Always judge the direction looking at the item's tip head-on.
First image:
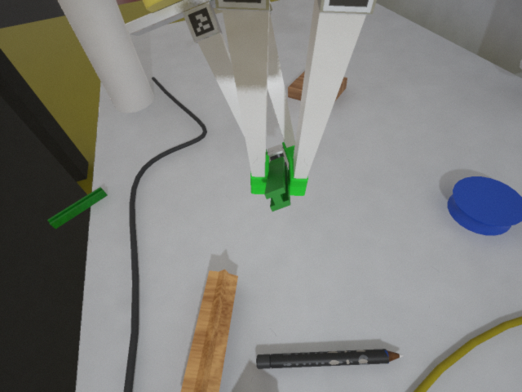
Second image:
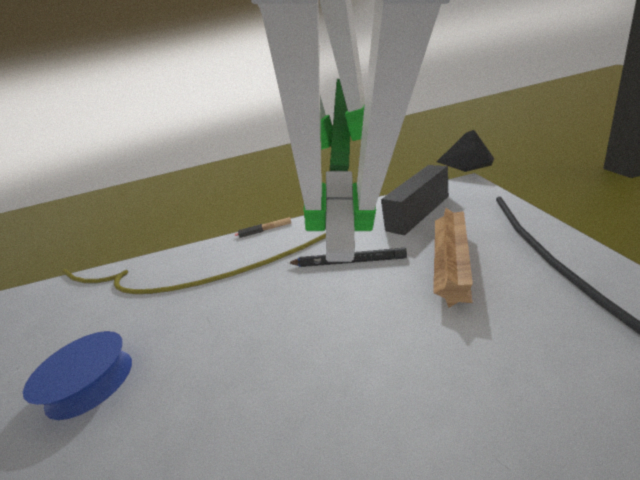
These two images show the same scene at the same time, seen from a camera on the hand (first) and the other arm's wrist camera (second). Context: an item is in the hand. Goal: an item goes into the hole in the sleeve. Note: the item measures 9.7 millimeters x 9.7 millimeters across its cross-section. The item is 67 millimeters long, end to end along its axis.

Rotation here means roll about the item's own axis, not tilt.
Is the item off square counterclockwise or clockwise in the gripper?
clockwise
